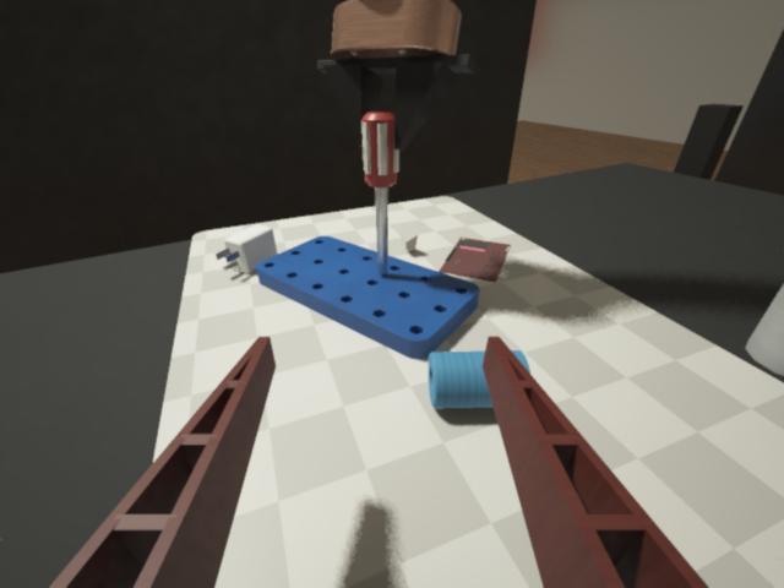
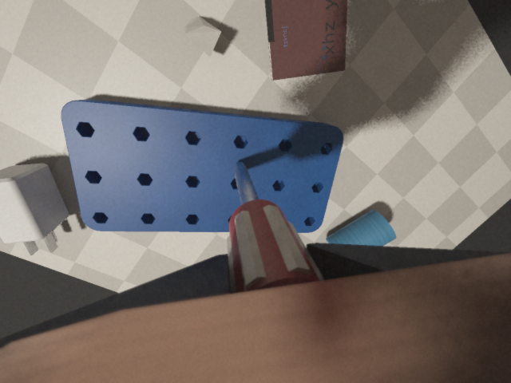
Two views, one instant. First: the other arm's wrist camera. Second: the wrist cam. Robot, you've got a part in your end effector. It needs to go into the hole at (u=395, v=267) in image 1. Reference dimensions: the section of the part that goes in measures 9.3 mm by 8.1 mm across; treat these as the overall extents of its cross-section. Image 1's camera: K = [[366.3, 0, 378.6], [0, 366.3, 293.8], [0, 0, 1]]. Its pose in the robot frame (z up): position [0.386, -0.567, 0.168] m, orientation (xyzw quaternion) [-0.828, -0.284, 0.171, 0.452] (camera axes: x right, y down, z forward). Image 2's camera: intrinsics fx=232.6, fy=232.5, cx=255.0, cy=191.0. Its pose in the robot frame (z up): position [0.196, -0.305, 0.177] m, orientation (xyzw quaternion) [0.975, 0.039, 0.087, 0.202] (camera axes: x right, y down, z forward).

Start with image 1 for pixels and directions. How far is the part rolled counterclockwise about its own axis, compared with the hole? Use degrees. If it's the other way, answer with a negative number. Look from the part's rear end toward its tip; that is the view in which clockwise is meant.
8
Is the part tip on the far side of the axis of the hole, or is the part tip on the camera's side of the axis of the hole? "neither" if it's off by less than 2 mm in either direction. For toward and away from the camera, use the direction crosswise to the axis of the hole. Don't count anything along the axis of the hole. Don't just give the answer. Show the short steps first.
Image 1: tip at (383, 272), hole at (395, 267)
Image 2: tip at (239, 167), hole at (240, 142)
Let g be the gap along the axis, d the offset away from image 1's camera, and s the offset to the right in image 1
s ≈ -10.4 mm
In image 1 it looks -3.5 mm out along the axis: 0.88 g + 0.47 d + 0.01 s = -3.5
In image 2 it looks 15.5 mm out along the axis: 0.23 g - 0.97 d - 0.13 s = 15.5
Solving: g = 3.5 mm, d = -13.8 mm
Answer: camera's side
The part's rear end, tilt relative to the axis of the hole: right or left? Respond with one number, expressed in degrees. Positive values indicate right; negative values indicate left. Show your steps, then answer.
Tip at (383, 272)
50 mm back along its center line: (381, 215)
If it were straight, that would be at (381, 215)
The difference has a component of 0.2 px right
At about 1.3 px/mm, that's 0.2 / 1.3 = 0.2 mm
Its rear end leans asin(0.2 / 50) = 0° that way
Answer: 0
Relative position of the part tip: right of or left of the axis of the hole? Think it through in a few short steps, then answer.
Tip at (383, 272), hole at (395, 267)
Gap along the axis ≈ 3.6 mm
Pushed straight in, it lands at (383, 275)
Its miss has a component of 12.0 px left
Scale that way ≈ 1.16 px/mm
Offset = 12.0 / 1.16 = 10.3 mm
Answer: left
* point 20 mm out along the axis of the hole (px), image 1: (395, 247)
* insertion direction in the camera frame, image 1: [0.03, 0.85, 0.53]
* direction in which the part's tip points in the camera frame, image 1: [0.02, 0.85, 0.53]
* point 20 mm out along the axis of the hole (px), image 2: (244, 148)
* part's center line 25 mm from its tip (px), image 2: (243, 180)
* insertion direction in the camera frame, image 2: [-0.15, -0.40, 0.90]
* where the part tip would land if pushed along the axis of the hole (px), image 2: (239, 166)
